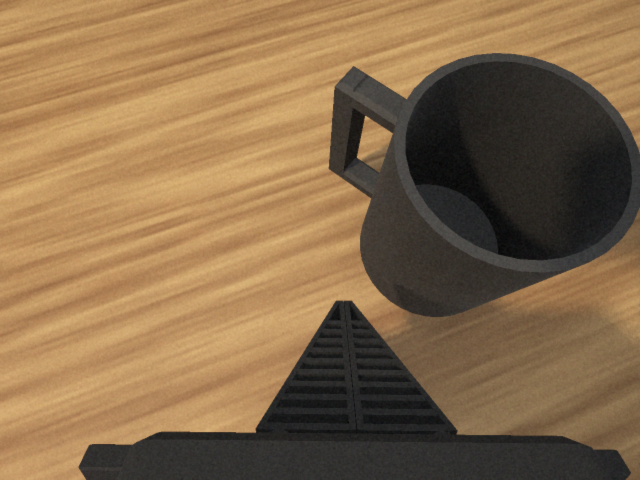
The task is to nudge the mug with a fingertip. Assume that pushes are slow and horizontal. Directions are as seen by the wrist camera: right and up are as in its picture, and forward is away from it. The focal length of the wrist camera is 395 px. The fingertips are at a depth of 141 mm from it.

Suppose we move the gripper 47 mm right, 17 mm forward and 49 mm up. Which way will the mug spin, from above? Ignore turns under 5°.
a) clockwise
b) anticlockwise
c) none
c
